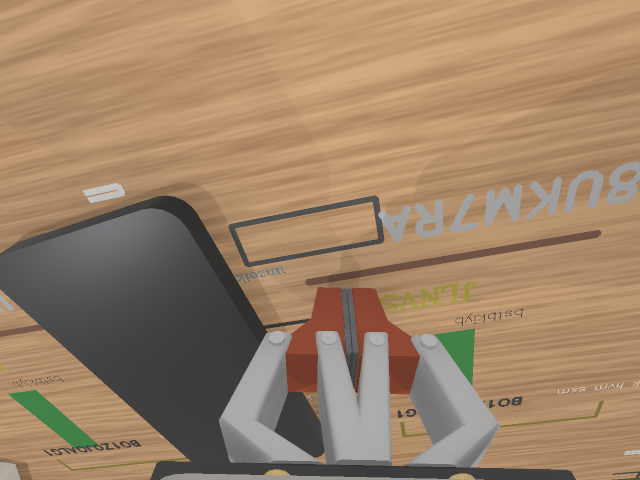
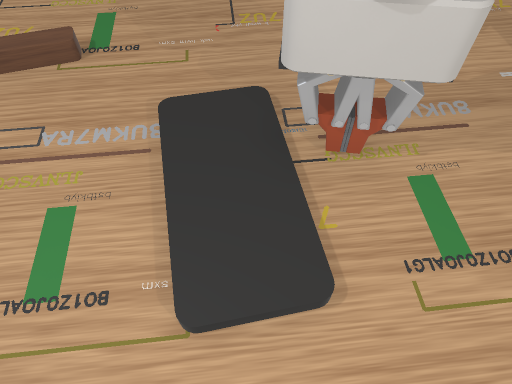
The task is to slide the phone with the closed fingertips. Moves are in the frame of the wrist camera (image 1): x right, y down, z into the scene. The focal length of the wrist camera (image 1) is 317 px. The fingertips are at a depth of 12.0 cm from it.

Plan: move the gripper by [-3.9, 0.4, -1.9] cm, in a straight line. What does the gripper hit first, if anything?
Nothing
